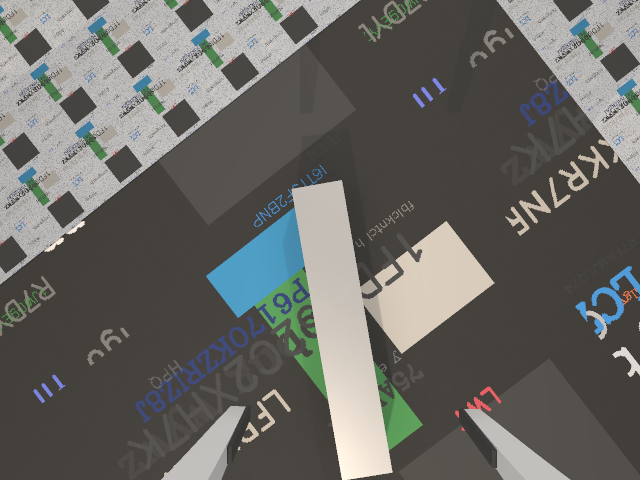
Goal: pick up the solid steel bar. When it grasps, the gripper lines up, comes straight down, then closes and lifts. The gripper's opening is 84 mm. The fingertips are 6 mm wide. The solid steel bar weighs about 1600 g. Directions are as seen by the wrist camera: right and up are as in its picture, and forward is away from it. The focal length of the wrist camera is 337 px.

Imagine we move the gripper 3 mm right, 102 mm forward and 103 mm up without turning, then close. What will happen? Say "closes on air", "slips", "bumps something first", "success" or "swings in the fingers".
swings in the fingers

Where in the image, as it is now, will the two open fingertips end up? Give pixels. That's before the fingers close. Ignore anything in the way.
(284, 192) and (403, 192)

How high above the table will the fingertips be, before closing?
13 mm

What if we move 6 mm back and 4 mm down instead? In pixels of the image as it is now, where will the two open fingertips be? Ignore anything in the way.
(247, 430) and (465, 433)

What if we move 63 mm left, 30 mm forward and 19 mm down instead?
(134, 420) and (304, 422)
